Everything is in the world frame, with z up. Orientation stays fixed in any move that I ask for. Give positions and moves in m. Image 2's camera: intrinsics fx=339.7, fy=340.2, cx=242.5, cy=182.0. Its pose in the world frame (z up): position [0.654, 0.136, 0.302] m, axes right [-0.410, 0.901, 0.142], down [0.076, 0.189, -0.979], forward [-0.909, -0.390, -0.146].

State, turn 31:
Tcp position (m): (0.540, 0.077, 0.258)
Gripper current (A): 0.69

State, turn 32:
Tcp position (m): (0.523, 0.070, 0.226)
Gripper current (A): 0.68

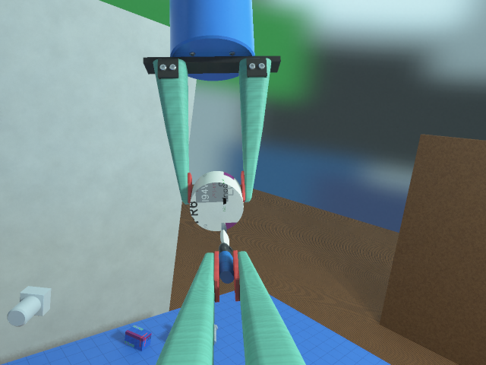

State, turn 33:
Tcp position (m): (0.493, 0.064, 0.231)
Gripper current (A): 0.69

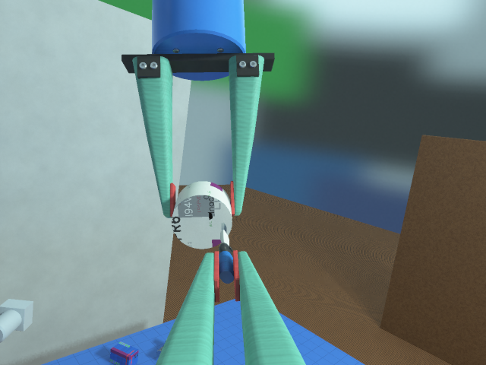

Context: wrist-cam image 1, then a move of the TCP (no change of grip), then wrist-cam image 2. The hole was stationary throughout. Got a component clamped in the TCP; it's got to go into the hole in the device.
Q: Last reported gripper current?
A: 0.69 A
